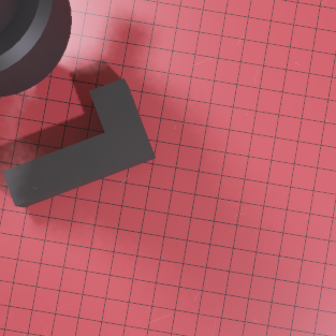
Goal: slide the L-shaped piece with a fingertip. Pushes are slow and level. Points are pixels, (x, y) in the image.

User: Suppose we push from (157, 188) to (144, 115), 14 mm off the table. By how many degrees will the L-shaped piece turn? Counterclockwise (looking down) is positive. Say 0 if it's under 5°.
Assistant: 31
